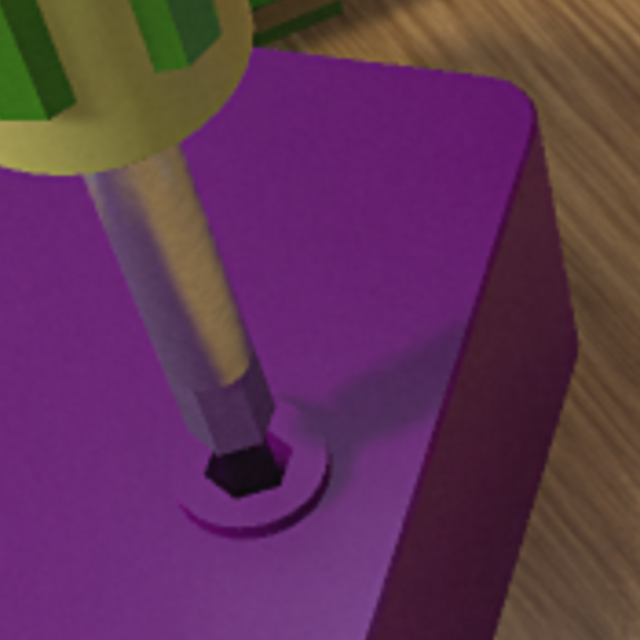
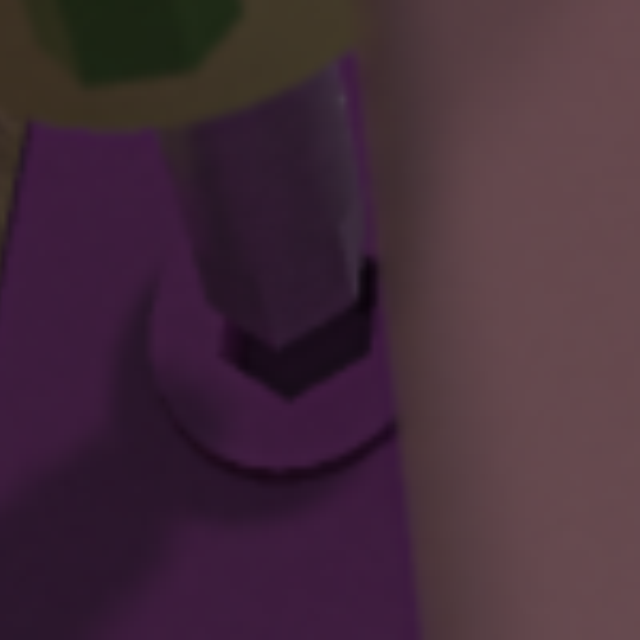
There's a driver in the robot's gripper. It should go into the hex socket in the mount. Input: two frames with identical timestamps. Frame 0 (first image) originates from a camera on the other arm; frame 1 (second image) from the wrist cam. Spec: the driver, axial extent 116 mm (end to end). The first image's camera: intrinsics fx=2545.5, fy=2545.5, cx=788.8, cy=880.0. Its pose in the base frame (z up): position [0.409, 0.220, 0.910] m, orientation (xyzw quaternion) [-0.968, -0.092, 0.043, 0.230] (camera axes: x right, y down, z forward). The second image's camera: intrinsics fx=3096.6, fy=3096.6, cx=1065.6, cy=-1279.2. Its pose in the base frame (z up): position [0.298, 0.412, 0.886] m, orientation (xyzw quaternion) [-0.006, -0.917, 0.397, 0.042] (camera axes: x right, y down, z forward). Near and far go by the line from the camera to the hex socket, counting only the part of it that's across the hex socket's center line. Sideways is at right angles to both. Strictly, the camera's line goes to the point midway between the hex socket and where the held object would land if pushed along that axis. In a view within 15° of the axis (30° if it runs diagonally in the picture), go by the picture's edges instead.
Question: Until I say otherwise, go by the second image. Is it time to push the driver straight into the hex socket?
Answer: Yes. It's lined up and straight, so guide it straight in.
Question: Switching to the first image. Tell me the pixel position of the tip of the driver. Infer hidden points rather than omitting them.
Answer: [233, 422]
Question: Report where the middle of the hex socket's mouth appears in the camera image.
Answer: [248, 462]
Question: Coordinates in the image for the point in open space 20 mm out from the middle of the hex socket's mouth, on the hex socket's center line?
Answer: [196, 325]
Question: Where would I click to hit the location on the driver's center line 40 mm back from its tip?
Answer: [113, 111]
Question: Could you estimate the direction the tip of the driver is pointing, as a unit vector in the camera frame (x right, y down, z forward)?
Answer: [0.04, 0.45, 0.89]
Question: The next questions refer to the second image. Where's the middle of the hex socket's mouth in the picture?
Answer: [300, 309]
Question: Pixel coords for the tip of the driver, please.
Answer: [288, 264]
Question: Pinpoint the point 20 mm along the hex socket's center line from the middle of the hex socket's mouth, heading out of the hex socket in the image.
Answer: [259, 148]
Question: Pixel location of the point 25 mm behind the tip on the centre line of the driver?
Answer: [234, 46]
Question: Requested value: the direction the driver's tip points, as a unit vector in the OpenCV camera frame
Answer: [-0.07, 0.73, 0.68]
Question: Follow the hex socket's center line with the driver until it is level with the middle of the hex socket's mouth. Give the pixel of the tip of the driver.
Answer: [300, 310]
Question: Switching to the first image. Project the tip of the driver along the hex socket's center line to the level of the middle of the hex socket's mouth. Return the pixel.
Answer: [248, 461]
